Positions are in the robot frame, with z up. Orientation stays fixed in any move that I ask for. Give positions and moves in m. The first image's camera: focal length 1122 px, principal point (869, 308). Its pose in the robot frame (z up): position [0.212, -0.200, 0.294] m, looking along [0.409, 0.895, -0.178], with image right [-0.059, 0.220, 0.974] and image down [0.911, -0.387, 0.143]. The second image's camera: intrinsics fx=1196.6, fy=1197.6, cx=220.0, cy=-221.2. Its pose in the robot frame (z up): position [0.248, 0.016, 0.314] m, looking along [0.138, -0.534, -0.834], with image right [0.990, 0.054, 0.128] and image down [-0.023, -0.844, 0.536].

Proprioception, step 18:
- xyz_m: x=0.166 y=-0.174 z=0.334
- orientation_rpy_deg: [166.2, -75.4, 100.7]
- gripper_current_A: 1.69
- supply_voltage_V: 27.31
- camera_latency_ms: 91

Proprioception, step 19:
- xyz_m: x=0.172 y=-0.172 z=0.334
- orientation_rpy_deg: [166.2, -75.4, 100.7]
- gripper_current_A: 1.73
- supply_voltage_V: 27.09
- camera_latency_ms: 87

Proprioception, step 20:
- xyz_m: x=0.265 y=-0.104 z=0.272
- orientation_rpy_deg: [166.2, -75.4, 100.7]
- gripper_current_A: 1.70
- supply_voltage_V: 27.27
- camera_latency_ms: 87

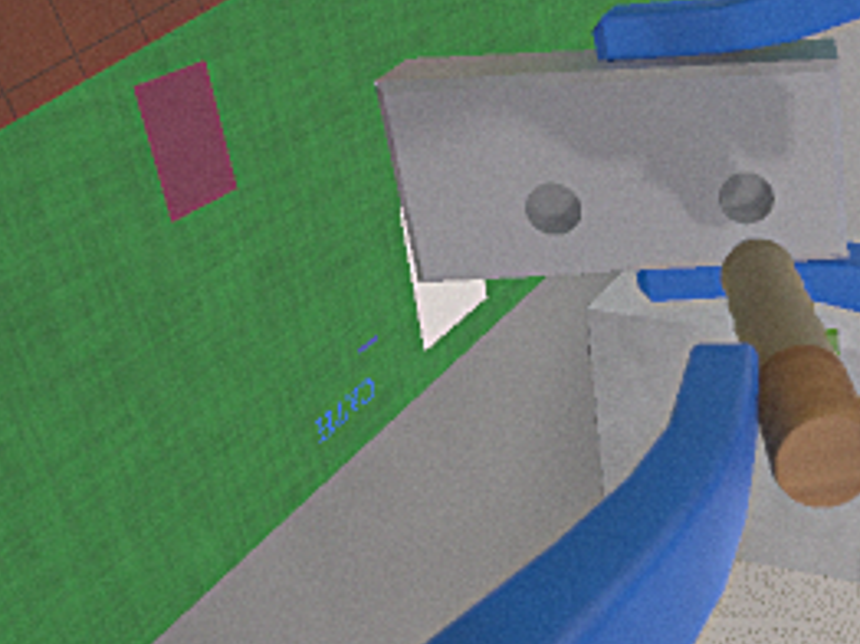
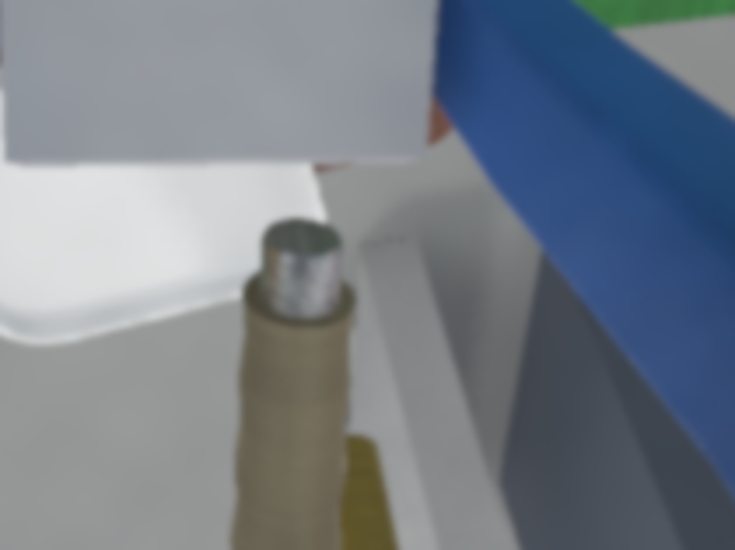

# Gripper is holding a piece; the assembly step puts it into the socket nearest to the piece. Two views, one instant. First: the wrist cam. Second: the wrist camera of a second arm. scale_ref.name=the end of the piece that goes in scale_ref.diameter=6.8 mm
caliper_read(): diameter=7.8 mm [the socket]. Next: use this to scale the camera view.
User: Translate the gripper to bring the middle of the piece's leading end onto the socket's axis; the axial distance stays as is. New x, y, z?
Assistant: x=0.261 y=-0.104 z=0.271
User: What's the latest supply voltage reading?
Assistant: 27.27 V
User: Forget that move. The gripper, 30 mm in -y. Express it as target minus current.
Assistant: x=0.000 y=-0.030 z=0.000
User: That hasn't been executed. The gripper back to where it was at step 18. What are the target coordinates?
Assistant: x=0.166 y=-0.174 z=0.334
